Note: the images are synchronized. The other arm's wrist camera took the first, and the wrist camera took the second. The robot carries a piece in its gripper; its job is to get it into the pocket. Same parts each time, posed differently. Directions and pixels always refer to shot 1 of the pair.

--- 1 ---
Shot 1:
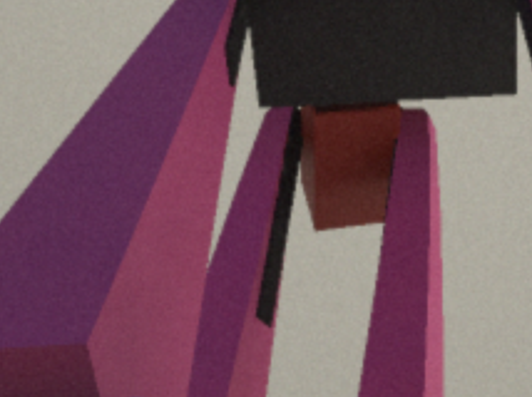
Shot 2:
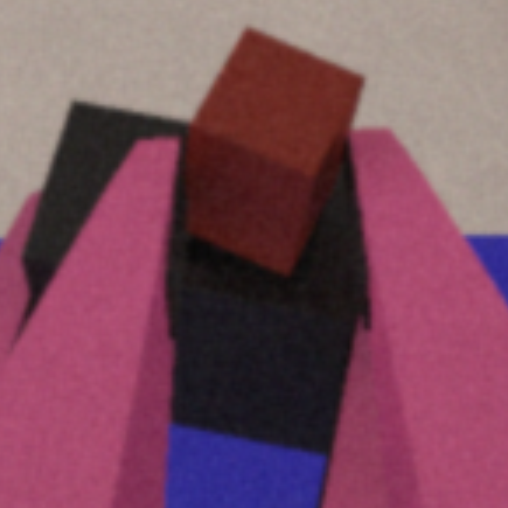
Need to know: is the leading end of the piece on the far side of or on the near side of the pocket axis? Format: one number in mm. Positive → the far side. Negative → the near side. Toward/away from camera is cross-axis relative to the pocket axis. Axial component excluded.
0
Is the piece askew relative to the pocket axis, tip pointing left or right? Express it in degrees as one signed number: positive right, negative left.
4
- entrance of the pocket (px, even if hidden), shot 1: [347, 70]
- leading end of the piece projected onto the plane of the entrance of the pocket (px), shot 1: [348, 70]
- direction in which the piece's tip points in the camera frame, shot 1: [0.04, -0.90, -0.42]

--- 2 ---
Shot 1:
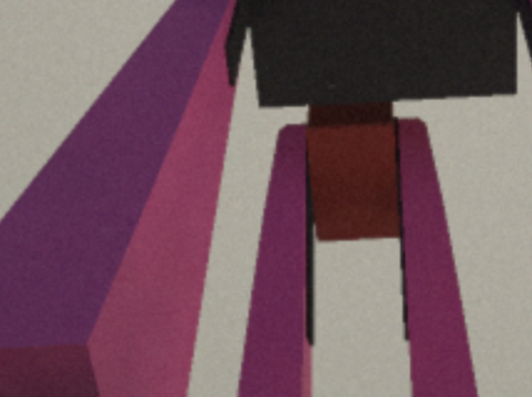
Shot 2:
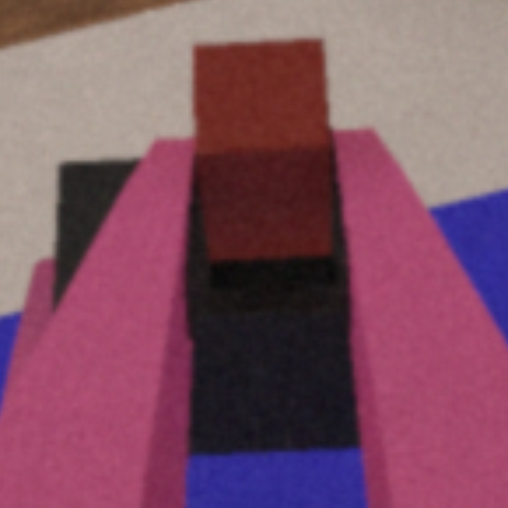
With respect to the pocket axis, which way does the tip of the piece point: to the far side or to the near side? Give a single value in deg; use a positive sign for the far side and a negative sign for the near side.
0
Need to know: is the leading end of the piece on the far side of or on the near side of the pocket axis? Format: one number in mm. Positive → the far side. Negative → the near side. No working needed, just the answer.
0
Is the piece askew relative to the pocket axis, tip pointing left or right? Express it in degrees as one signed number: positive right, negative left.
0
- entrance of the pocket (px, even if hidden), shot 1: [347, 70]
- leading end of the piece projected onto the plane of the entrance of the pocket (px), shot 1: [347, 70]
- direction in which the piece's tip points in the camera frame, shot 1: [-0.04, -0.90, -0.43]

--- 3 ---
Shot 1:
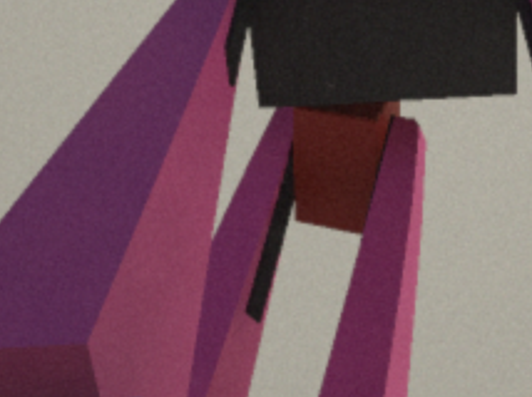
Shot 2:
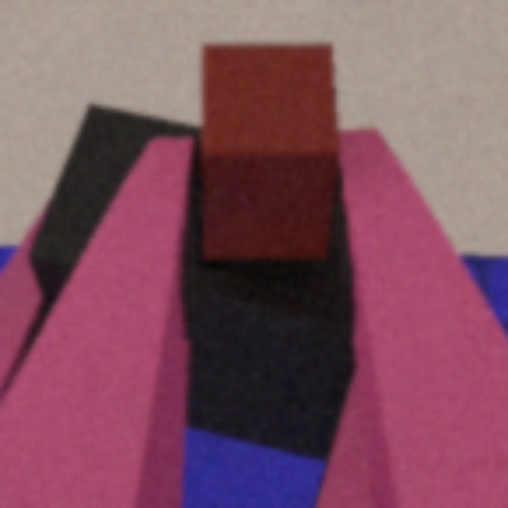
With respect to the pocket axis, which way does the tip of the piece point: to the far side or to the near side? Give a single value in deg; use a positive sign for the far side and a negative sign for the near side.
0
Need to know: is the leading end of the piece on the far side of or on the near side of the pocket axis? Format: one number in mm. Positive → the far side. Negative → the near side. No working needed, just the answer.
0
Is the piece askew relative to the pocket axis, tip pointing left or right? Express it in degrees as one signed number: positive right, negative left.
4
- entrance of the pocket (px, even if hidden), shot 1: [347, 70]
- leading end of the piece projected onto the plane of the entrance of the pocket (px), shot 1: [346, 69]
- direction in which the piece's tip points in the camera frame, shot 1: [0.03, -0.91, -0.42]

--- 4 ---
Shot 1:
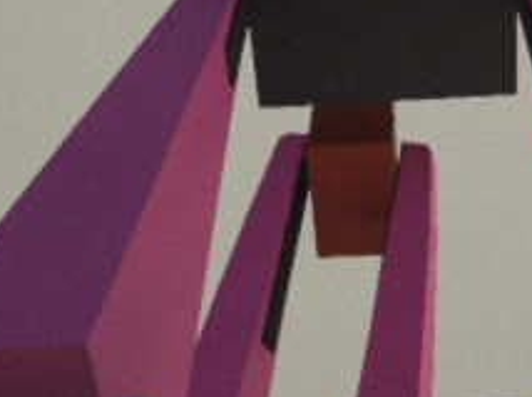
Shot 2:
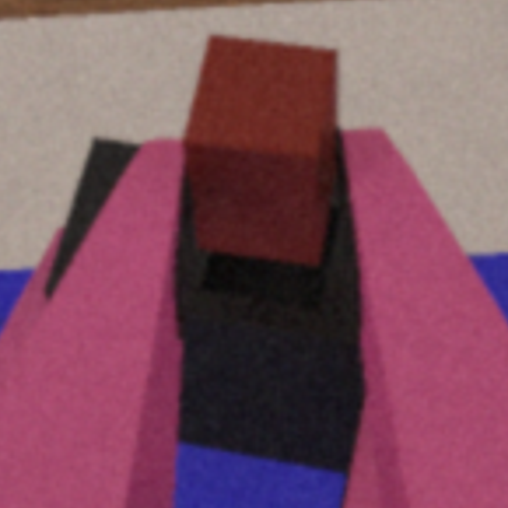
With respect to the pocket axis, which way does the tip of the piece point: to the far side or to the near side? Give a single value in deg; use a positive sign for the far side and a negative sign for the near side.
0
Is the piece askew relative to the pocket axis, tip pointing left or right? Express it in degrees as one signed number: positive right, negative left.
0
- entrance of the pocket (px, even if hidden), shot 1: [347, 70]
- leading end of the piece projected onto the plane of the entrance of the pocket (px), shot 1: [347, 70]
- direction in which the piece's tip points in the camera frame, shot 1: [-0.04, -0.90, -0.43]
